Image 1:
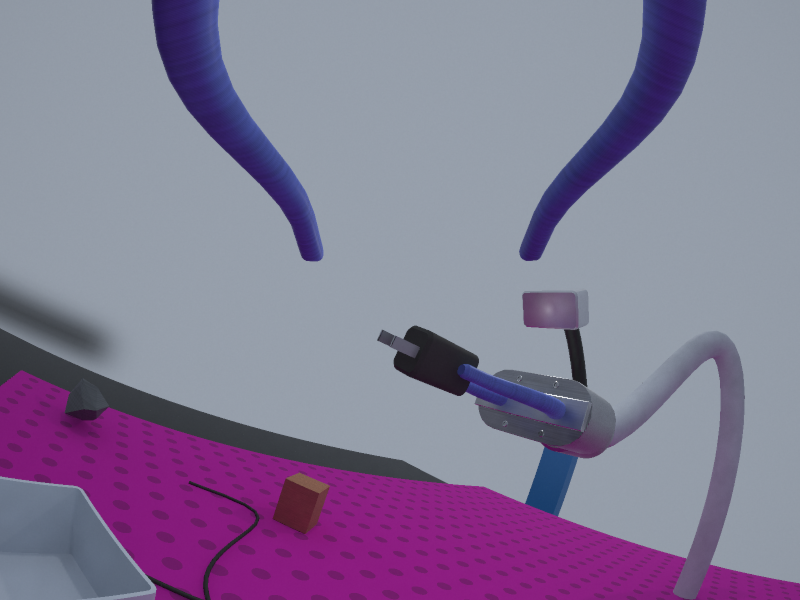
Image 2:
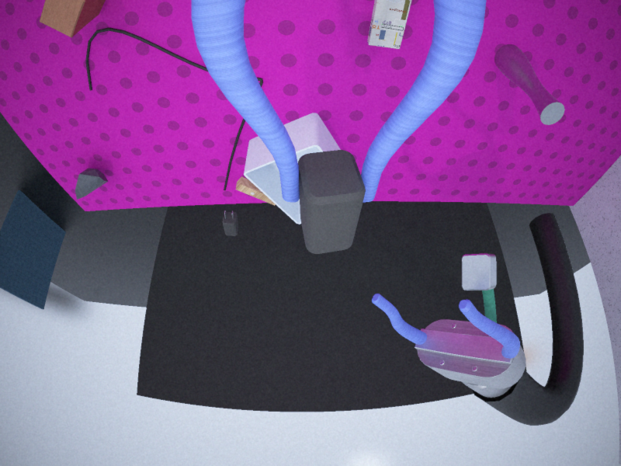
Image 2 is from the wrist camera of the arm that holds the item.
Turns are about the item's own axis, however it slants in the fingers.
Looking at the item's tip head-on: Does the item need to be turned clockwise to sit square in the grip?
No
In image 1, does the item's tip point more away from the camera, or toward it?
Toward
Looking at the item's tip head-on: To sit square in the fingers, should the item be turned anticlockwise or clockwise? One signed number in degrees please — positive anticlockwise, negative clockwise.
9
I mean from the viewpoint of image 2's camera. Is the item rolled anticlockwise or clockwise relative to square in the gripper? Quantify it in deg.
9° anticlockwise
